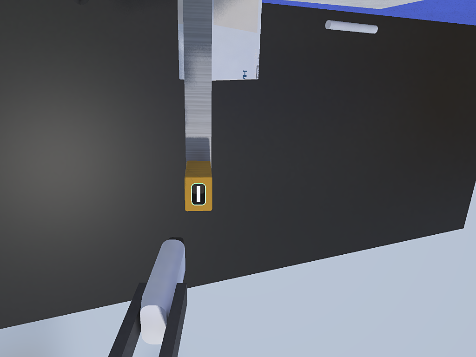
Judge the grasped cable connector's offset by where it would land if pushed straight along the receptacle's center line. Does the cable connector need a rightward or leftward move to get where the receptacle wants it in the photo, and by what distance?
Rightward, 9 mm

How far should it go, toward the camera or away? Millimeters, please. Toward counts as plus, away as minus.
+12 mm

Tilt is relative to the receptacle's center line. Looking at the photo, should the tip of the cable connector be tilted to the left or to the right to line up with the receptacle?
To the left.

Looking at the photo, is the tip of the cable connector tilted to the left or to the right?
To the right.

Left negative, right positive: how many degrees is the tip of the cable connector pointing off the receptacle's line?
5°
